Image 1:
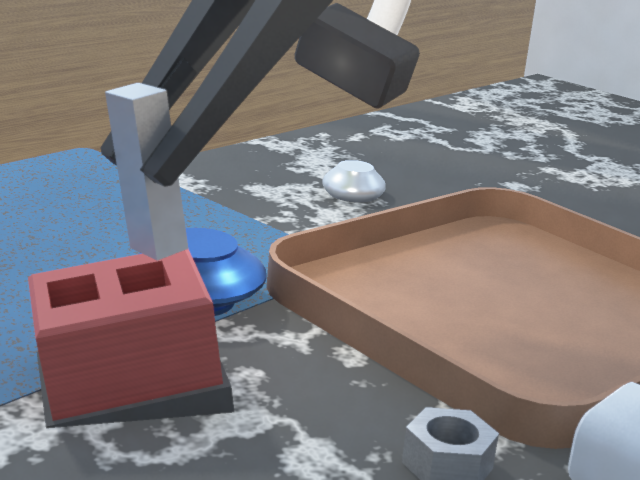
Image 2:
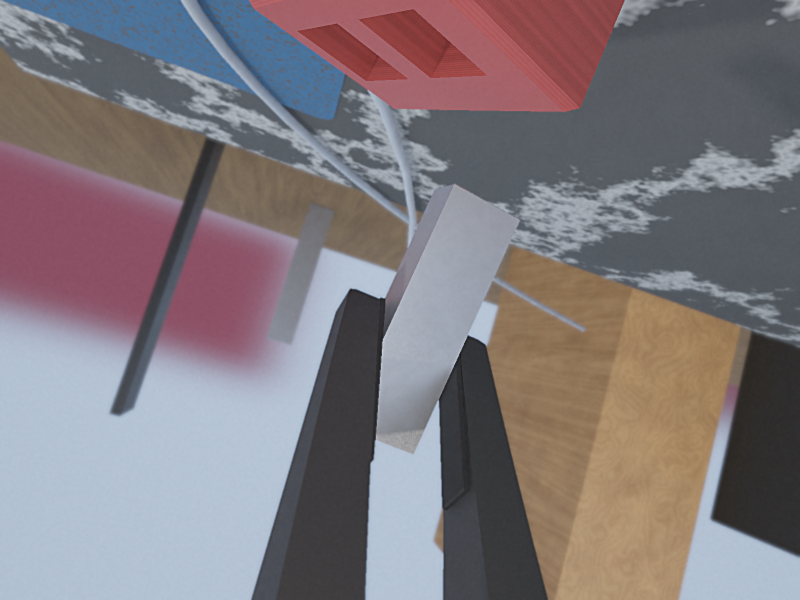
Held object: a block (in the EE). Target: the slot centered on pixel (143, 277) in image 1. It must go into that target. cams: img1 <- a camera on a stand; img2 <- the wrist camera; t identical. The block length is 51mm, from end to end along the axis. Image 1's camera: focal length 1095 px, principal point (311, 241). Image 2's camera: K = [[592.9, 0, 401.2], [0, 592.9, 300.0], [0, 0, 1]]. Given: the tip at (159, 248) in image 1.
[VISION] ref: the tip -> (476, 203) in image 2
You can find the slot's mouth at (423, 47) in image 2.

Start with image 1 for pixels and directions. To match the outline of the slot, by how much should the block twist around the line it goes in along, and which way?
Clockwise, 25°.
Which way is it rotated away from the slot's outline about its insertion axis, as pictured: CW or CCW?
CCW
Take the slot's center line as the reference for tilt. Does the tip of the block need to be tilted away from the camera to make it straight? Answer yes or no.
yes
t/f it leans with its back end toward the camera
false
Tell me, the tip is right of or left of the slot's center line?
Right
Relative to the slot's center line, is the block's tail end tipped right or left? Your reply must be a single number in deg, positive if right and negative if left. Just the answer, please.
0
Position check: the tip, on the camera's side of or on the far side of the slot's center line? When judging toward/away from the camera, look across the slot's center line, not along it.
Camera's side
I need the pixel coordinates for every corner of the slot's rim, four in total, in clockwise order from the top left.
(115, 269), (161, 260), (171, 285), (123, 294)
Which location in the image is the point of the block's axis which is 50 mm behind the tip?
(136, 94)
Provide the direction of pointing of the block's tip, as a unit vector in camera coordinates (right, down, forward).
[0.08, 0.92, 0.39]
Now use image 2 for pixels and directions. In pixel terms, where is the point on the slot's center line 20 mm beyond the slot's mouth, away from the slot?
(381, 147)
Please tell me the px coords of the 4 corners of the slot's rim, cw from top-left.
(358, 19), (413, 9), (487, 75), (430, 78)
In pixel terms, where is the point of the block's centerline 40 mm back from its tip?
(395, 381)
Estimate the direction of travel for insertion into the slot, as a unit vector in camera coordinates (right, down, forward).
[0.38, -0.92, 0.00]
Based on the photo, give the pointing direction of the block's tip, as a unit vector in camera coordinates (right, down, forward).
[0.42, -0.91, 0.03]
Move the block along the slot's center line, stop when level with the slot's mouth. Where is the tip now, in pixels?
(514, 112)
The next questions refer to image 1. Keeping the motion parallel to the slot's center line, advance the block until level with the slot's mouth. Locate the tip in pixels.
(167, 305)
